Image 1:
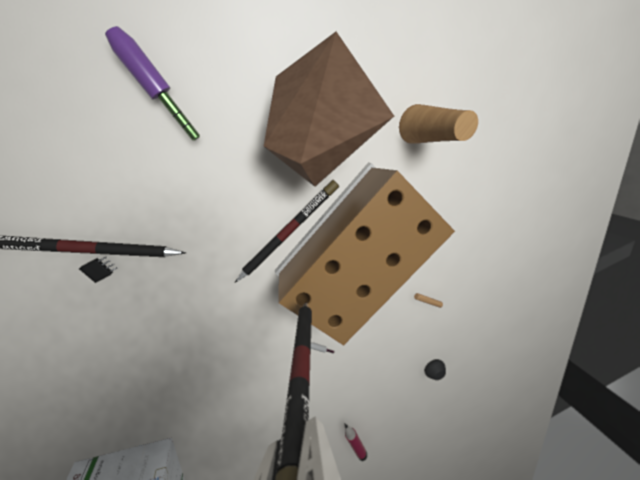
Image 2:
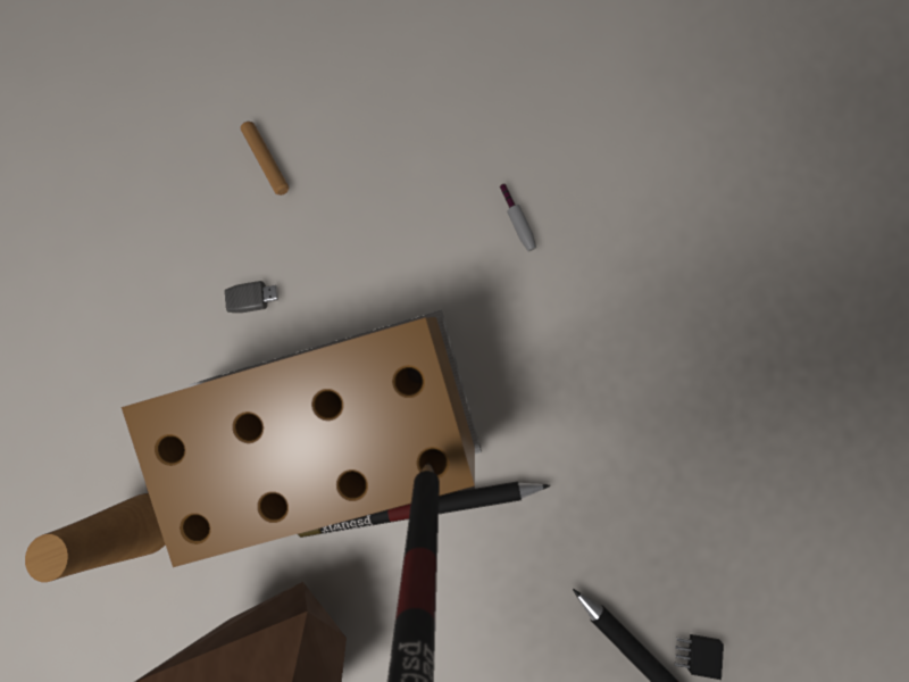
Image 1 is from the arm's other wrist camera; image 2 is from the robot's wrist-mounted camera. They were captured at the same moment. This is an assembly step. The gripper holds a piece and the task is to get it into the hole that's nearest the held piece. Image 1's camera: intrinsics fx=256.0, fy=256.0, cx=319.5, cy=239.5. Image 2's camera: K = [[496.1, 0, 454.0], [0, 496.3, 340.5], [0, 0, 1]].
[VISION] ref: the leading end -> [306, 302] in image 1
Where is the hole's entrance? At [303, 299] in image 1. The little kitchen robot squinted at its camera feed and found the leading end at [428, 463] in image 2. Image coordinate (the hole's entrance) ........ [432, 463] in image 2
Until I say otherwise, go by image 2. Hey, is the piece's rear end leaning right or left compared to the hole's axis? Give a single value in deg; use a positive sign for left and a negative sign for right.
-6
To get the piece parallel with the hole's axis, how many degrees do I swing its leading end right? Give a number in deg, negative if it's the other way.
6
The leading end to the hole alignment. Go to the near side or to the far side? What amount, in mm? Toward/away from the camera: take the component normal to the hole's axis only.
0.6 mm to the far side
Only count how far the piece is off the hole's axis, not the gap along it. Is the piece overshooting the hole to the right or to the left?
left
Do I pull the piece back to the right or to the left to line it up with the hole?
right
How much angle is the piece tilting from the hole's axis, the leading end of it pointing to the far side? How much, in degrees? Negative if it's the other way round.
-8
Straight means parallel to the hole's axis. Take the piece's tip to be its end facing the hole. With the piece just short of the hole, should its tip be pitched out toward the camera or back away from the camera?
Back away from the camera
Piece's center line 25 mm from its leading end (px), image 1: [304, 320]
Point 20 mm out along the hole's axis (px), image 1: [306, 315]
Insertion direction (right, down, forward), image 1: [-0.15, -0.31, 0.94]
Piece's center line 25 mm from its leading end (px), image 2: [425, 499]
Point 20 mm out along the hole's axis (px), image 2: [427, 481]
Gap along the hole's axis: 3.7 mm
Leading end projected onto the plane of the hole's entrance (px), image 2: [429, 460]
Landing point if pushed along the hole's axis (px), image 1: [305, 299]
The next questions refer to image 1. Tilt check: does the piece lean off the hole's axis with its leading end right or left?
Right
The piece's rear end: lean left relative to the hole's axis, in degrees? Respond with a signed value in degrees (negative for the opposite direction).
7
